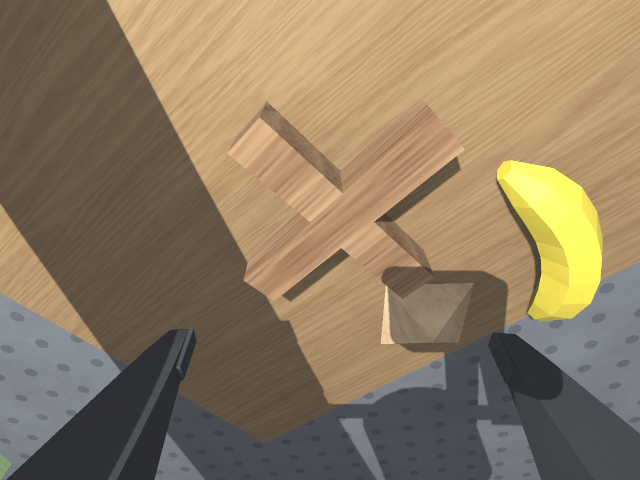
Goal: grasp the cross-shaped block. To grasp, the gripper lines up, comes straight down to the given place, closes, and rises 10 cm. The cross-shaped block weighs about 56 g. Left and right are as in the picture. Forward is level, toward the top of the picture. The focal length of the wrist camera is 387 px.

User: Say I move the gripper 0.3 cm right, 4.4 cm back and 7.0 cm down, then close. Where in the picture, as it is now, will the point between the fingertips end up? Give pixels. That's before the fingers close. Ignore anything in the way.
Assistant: (340, 292)

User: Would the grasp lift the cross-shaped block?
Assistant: No

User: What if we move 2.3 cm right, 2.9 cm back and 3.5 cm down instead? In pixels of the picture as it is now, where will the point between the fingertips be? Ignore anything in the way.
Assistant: (388, 320)

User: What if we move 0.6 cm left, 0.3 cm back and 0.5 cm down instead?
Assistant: (324, 332)

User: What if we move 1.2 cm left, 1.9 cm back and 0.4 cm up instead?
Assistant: (307, 383)
